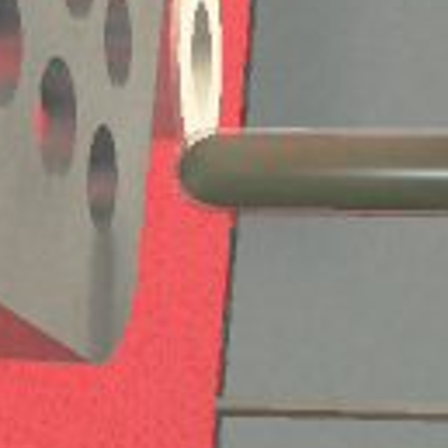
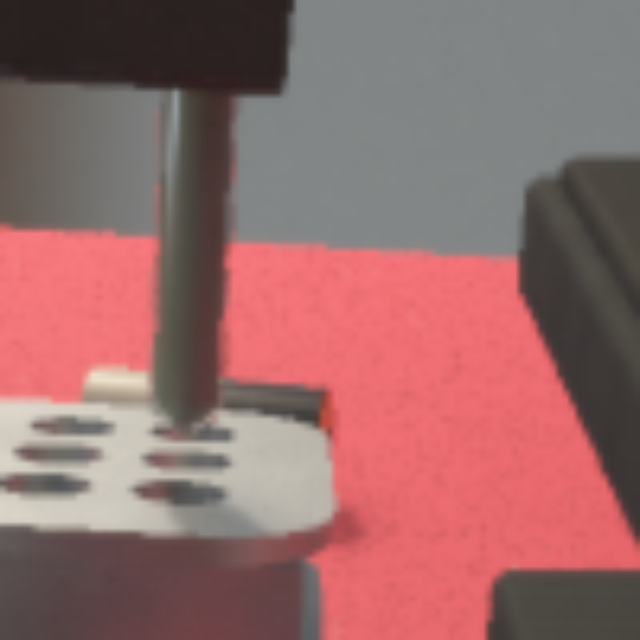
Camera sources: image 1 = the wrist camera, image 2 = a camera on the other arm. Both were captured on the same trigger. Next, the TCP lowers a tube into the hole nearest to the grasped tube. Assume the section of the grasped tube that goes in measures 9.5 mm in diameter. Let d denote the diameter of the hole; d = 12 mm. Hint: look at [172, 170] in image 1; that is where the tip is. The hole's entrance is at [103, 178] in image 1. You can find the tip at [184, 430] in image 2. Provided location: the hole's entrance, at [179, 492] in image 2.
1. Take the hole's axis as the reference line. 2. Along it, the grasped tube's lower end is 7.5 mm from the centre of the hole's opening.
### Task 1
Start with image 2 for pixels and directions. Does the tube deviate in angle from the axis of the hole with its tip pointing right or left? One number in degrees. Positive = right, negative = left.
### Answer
0
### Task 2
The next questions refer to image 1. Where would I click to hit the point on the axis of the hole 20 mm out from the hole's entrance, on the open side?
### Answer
[286, 181]
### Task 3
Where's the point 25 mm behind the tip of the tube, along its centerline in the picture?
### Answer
[403, 173]
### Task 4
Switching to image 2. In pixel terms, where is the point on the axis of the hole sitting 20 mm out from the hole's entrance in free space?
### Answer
[187, 331]
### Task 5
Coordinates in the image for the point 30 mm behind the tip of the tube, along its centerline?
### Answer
[195, 184]
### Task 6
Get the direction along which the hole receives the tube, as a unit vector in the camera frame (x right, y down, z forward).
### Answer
[-0.04, 0.97, 0.23]
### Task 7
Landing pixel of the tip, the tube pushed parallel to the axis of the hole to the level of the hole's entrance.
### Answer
[181, 490]
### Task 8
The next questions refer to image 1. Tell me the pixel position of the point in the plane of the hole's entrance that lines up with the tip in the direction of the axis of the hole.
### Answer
[104, 169]
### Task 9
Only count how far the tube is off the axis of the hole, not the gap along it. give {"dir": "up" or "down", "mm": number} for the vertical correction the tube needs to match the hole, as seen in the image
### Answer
{"dir": "down", "mm": 1.1}
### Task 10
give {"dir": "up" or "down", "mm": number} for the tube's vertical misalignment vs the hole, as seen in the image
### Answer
{"dir": "up", "mm": 1.1}
